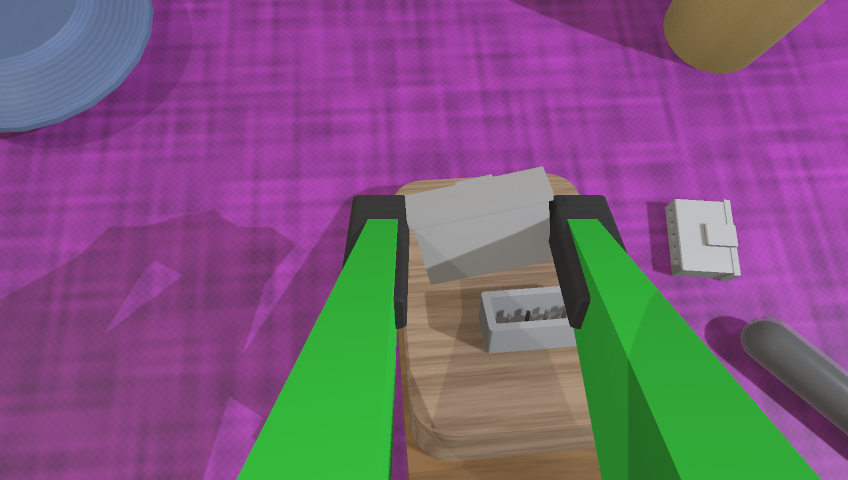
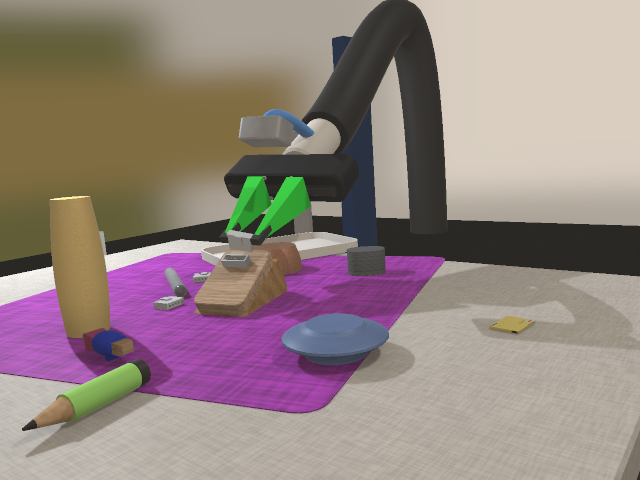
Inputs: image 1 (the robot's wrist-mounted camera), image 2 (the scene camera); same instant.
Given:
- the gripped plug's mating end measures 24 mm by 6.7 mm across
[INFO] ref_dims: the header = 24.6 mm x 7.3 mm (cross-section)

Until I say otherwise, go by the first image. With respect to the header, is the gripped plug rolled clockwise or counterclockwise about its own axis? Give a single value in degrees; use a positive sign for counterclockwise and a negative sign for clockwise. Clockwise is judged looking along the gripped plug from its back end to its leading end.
-1

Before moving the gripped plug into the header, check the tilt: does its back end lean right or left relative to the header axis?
Left

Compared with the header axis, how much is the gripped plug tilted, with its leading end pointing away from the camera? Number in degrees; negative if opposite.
4

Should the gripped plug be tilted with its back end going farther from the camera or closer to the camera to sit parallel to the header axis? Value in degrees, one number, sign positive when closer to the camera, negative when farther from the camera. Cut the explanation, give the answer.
-4

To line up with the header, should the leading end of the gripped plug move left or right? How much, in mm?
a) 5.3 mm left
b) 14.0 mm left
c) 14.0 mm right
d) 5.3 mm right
c

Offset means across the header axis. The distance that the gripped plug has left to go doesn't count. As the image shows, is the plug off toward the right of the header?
No

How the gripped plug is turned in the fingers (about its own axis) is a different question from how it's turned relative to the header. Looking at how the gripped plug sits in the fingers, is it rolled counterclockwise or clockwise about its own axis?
Counterclockwise

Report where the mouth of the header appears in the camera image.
(548, 306)

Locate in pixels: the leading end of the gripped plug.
(487, 261)

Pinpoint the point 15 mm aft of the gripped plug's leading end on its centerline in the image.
(478, 207)

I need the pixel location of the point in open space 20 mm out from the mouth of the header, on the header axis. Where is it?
(566, 240)

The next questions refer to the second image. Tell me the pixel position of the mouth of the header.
(234, 257)

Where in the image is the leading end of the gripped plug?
(242, 248)

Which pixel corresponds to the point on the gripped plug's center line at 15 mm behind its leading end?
(240, 236)

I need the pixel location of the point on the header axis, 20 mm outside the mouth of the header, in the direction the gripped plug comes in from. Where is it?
(228, 242)

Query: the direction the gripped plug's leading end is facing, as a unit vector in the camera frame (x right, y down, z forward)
[0.03, 0.78, 0.63]

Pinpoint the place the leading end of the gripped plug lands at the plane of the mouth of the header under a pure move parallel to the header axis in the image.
(246, 258)

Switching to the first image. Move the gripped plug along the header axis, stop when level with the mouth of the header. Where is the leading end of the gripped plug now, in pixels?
(482, 304)

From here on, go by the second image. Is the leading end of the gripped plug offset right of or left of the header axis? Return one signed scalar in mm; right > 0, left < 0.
10.3

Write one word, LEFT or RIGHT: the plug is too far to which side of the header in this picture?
RIGHT
